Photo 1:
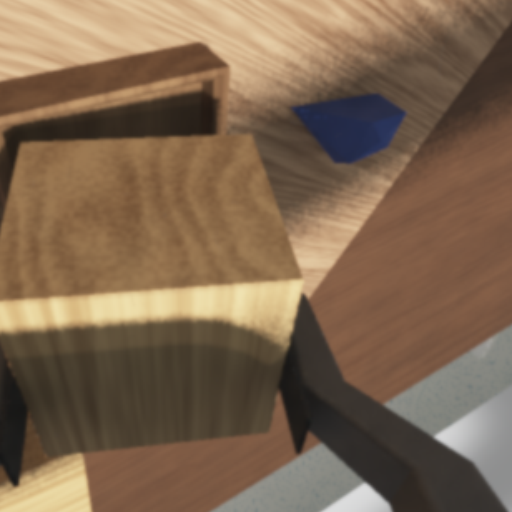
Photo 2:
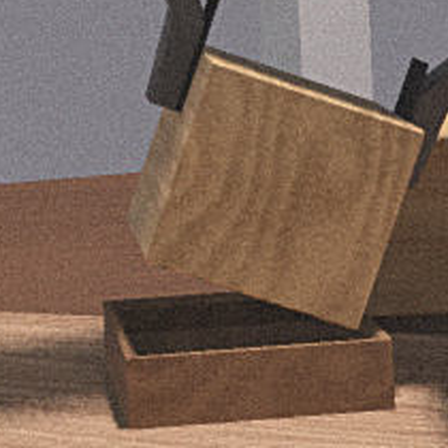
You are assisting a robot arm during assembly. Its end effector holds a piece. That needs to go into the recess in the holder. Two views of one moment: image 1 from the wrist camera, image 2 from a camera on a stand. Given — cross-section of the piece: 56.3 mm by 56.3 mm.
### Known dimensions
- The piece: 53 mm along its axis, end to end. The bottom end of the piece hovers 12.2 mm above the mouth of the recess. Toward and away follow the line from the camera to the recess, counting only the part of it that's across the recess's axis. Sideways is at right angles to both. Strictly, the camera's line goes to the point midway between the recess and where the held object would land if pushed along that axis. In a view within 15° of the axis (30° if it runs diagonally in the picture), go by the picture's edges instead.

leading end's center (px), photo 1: [145, 225]
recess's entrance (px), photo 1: [128, 196]
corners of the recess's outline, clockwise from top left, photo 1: [2, 132], [217, 82], [210, 238], [49, 296]
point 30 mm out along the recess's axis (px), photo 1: [173, 260]
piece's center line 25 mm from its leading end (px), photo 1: [149, 289]
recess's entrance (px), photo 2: [238, 319]
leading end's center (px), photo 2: [235, 271]
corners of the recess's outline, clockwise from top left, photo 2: [117, 302], [325, 287], [373, 336], [140, 354]
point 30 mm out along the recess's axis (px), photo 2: [233, 205]
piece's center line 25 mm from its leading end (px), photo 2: [266, 181]
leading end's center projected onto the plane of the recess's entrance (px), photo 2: [237, 317]
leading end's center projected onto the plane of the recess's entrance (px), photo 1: [128, 201]
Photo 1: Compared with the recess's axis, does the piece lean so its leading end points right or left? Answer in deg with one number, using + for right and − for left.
19
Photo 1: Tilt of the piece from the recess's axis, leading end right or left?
right
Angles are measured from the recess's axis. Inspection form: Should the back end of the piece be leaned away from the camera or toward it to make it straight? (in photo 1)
The back end should be leaned 10° away from the camera.
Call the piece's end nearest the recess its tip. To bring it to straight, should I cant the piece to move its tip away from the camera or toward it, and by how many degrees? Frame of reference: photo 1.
Tip toward the camera, 10°
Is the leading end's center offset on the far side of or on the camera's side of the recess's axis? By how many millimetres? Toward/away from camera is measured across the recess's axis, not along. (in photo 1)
1.7 mm to the far side
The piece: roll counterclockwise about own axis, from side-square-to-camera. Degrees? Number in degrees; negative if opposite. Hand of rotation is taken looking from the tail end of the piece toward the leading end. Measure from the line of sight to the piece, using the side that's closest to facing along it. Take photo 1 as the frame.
0
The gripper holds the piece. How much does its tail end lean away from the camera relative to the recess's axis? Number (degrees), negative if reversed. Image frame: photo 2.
2
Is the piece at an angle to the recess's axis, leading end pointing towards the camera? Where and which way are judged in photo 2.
yes
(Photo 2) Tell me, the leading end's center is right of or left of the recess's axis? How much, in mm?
0.2 mm left
